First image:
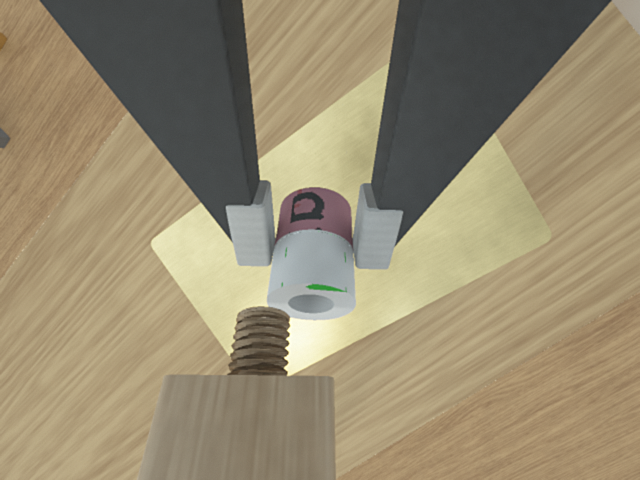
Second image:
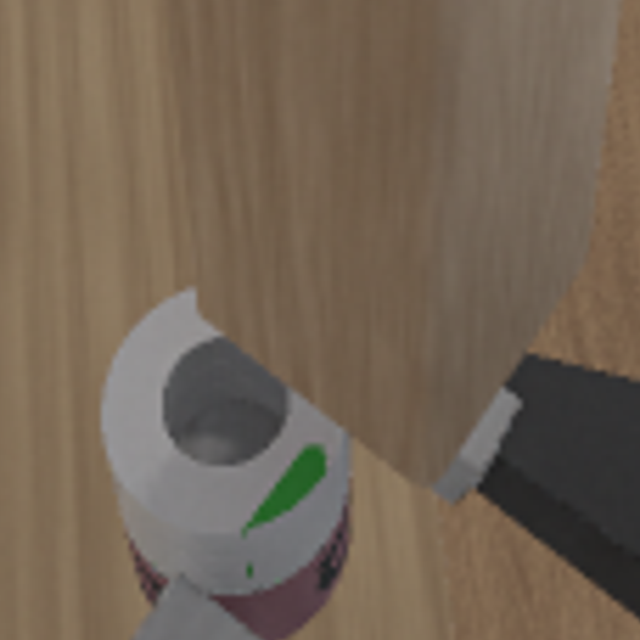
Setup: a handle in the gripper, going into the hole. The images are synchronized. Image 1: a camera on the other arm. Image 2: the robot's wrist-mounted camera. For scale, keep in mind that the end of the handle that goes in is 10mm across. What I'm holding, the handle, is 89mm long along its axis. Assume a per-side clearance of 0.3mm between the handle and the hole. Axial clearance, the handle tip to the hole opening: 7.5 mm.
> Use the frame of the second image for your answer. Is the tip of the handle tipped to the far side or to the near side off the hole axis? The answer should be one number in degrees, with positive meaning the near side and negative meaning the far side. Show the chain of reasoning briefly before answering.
If it were straight, the handle would be seen about 25° from end-on
It's seen about 22° from end-on
Its back end leans 25 - 22 = 3° to the near side, so its tip points to the far side
Answer: -3
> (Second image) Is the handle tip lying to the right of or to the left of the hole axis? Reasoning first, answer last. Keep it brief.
Tip at [393, 343], hole at [226, 399]
Gap along the axis ≈ 7.5 mm
Pushed straight in, it lands at [392, 385]
Its miss has a component of 166.8 px right
Scale that way ≈ 12.07 px/mm
Offset = 166.8 / 12.07 = 13.8 mm
Answer: right
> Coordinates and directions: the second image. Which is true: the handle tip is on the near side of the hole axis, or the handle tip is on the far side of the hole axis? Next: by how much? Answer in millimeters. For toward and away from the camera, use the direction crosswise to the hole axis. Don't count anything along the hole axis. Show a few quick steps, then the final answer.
The second image: tip at [393, 343], hole at [226, 399]
The first image: tip at [264, 316], hole at [311, 304]
Let g be the gap along the axis, d the offset away from the second image's camera, and s the offset to the right in the second image
s ≈ 13.8 mm
In the second image it looks 1.7 mm out along the axis: 0.4 g + 0.91 d - 0.11 s = 1.7
In the first image it looks 2.5 mm out along the axis: 0.92 g + 0.24 d - 0.32 s = 2.5
Solving: g = 7.4 mm, d = 0.3 mm
Answer: far side, 0.3 mm
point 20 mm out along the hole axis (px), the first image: [306, 403]
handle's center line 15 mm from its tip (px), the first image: [254, 411]
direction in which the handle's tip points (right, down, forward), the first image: [-0.02, -0.80, 0.60]
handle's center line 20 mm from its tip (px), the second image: [395, 228]
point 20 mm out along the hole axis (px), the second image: [211, 282]
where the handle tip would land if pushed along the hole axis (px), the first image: [269, 280]
